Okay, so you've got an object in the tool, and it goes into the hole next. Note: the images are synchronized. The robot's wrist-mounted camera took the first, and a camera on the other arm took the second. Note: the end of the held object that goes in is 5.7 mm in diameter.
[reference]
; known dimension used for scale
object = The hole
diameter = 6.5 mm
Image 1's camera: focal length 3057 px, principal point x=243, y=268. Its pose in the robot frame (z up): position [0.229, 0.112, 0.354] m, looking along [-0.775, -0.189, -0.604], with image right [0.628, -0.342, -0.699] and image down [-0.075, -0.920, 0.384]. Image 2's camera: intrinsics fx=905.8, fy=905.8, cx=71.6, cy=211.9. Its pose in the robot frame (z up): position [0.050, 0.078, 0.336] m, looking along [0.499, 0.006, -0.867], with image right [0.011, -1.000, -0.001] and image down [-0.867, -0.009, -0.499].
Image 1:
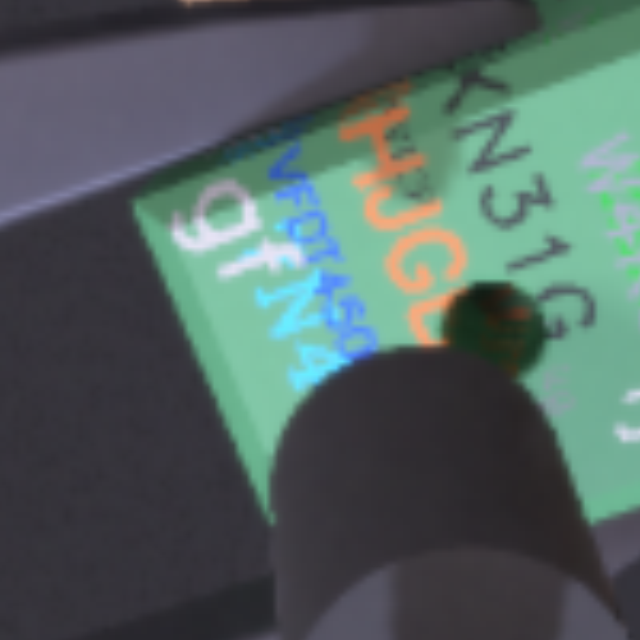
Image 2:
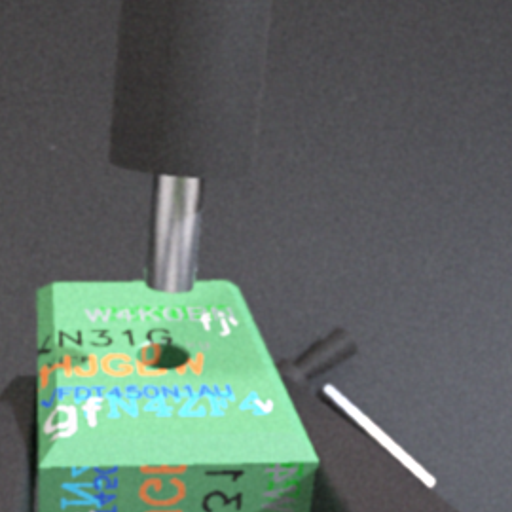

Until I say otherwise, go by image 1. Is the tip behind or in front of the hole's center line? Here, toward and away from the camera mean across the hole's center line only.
behind
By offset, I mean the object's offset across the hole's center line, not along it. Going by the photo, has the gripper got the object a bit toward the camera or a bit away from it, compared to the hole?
A bit away from the camera, 3 mm.
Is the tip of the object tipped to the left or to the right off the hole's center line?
left
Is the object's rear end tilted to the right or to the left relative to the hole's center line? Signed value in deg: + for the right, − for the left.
+9
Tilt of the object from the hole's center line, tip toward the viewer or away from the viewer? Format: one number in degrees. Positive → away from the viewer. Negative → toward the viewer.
+3
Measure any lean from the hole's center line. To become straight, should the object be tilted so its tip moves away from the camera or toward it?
It should be tilted so its tip moves toward the camera.
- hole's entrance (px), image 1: x=493, y=332
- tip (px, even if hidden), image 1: x=401, y=409
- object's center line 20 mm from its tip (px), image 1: x=425, y=523
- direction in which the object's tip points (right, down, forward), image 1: [-0.01, -0.26, 0.97]
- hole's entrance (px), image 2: x=161, y=354
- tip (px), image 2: x=169, y=286
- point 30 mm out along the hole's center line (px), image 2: x=173, y=121
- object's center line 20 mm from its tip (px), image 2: x=184, y=112
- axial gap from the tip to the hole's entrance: 12 mm
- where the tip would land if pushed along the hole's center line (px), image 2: x=164, y=374
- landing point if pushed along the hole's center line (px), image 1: x=422, y=352
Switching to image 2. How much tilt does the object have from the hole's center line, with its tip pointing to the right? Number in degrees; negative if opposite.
-2
